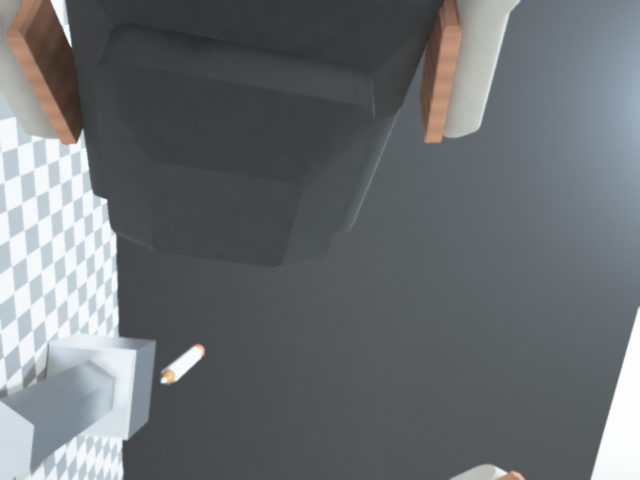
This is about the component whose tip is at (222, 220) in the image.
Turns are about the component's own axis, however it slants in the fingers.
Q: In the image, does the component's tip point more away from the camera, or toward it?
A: Toward
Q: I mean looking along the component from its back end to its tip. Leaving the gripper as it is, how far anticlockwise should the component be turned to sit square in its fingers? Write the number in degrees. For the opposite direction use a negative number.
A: -13
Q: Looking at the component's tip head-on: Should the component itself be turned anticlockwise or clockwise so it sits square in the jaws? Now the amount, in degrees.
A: 13 degrees anticlockwise
